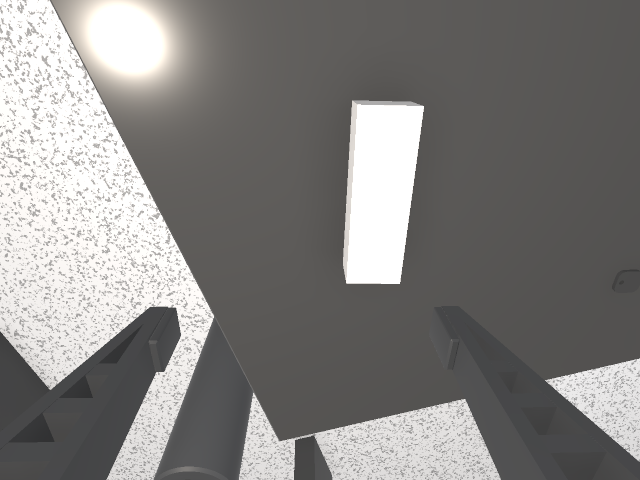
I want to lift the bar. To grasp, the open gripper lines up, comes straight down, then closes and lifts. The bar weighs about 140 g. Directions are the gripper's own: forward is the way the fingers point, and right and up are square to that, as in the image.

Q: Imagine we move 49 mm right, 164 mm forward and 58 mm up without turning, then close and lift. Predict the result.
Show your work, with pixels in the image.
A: Open fingertips: [329, 78] and [443, 81]
Their height above the table: 15 mm
Way in: clear.
Between the pads: nothing. They close 8 mm to the side of it.
Answer: The fingers miss it, and close on air.
